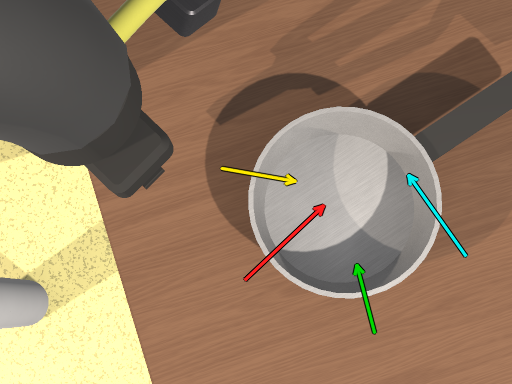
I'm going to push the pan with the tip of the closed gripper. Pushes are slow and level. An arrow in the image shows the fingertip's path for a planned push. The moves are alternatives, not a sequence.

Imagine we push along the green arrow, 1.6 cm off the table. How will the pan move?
It slides along with almost no turn.

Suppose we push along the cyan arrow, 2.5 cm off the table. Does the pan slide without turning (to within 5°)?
No.

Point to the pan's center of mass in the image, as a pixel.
(349, 199)
